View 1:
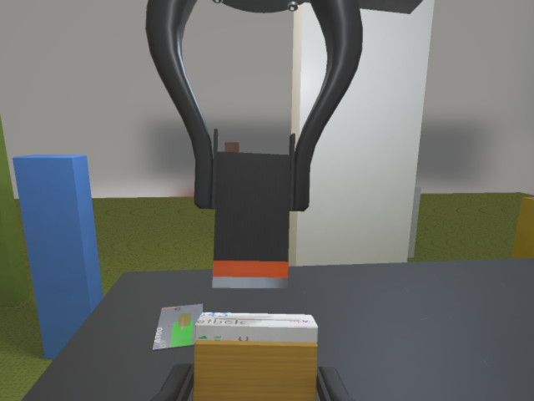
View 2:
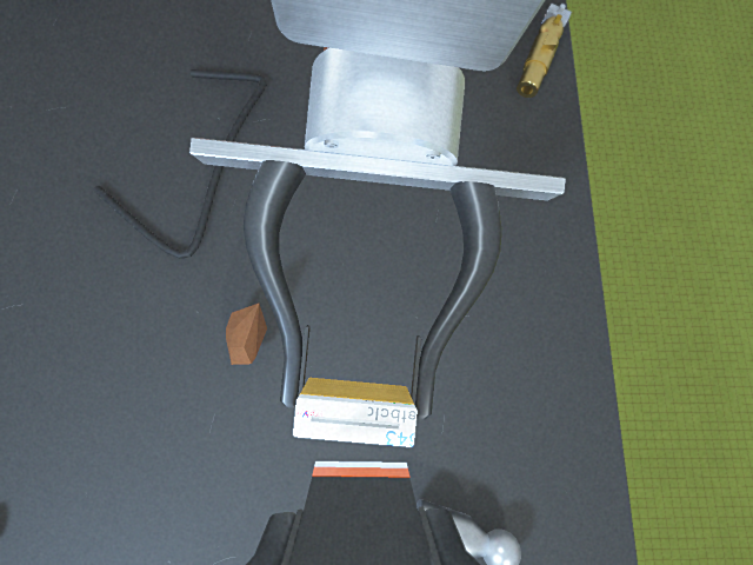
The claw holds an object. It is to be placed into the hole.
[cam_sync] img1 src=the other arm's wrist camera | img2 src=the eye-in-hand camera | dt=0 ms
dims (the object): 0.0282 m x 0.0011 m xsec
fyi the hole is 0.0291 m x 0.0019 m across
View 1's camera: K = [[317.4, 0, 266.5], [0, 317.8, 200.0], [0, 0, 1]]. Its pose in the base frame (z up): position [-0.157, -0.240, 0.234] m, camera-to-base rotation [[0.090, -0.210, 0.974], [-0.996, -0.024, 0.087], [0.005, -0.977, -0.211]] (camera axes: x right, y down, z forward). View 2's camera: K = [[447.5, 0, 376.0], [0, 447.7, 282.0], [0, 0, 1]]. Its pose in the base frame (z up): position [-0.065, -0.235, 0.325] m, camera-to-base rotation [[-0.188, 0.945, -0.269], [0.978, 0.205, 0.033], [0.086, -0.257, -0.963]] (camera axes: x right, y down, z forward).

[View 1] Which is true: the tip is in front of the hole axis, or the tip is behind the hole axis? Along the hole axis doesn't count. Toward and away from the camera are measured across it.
Behind
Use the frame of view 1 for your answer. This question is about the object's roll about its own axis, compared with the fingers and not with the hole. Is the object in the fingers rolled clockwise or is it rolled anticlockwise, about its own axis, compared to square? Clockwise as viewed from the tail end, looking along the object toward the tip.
Clockwise
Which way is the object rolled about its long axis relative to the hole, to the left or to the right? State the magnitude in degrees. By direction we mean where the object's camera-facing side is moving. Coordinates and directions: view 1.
Right, 4°
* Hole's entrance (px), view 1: (256, 318)
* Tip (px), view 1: (250, 287)
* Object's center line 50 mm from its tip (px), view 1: (254, 156)
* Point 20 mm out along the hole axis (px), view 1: (258, 260)
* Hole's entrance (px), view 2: (355, 422)
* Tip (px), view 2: (361, 463)
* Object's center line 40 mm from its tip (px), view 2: (361, 536)
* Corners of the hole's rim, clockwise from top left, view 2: (311, 416), (399, 423), (398, 429), (311, 421)
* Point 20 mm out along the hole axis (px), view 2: (354, 444)
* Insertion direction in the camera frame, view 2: [-0.03, 0.00, 1.00]
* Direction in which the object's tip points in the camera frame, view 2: [-0.03, 0.00, 1.00]
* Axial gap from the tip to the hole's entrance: 8.3 mm
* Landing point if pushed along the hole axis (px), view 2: (361, 453)
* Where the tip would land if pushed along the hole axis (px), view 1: (249, 310)
